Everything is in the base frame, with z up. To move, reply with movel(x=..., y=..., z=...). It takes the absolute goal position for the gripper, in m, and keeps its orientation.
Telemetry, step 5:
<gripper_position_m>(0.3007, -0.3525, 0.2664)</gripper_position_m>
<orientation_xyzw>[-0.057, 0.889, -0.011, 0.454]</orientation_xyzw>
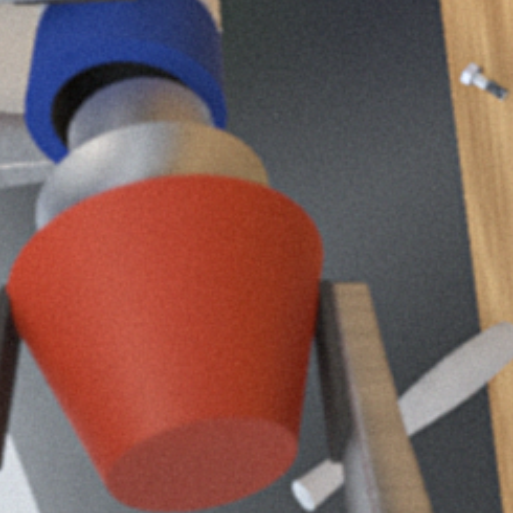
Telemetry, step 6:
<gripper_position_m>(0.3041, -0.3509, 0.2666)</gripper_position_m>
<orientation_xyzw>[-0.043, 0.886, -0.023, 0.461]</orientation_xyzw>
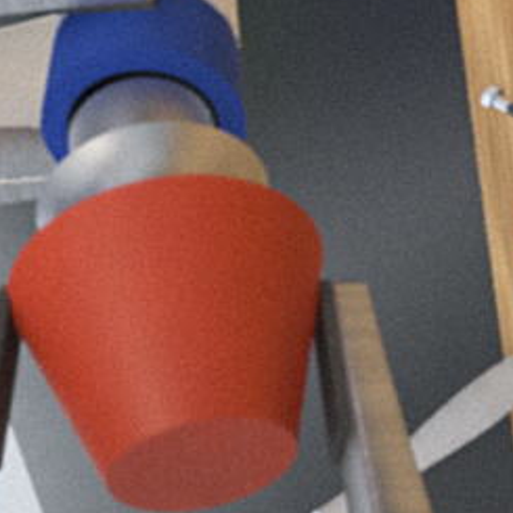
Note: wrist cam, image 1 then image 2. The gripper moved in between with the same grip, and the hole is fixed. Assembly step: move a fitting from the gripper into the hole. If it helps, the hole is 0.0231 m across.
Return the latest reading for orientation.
[-0.043, 0.886, -0.023, 0.461]
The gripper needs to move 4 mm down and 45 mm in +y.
movel(x=0.3041, y=-0.3059, z=0.2626)
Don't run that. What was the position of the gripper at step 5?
(0.3007, -0.3525, 0.2664)
